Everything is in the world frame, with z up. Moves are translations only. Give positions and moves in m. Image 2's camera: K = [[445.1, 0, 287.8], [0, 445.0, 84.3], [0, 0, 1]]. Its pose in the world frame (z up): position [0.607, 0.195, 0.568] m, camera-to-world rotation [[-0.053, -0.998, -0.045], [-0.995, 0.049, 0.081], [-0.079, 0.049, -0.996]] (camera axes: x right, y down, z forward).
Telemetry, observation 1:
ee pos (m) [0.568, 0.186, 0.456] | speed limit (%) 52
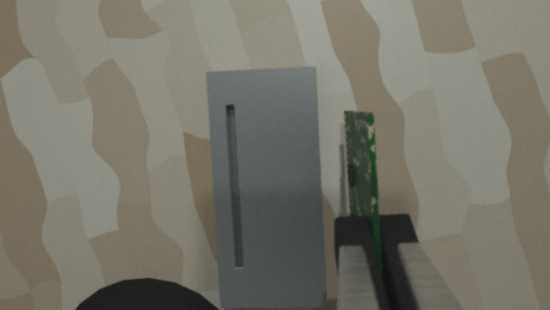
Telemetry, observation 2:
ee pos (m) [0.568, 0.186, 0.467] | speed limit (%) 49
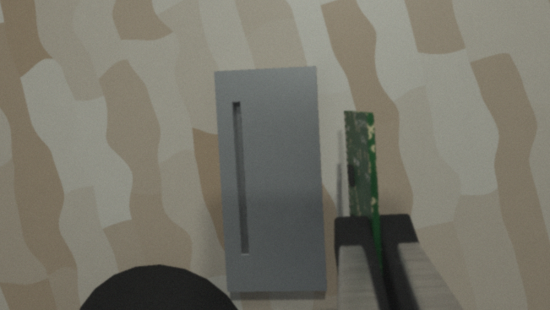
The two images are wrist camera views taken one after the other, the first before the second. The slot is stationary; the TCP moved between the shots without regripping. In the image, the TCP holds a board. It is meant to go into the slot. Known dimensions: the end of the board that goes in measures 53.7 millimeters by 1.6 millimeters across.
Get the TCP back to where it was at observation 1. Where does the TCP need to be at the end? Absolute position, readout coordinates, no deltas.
[0.568, 0.186, 0.456]
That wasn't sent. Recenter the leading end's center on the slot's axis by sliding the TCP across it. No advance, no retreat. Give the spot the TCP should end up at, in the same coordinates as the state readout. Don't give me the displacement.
[0.570, 0.224, 0.467]
